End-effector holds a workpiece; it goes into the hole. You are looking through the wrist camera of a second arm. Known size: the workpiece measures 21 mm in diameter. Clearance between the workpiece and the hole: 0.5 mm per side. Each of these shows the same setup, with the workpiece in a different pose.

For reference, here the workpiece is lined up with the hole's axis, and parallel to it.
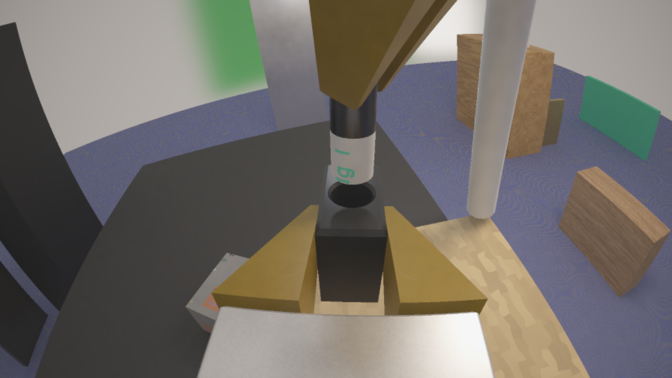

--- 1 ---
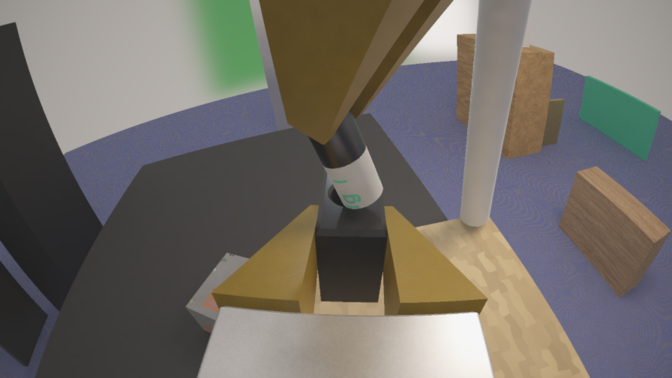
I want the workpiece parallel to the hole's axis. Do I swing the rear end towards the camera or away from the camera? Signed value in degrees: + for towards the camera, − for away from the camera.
-2
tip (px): x=362, y=194
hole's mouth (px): x=351, y=192
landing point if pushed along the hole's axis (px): x=362, y=204
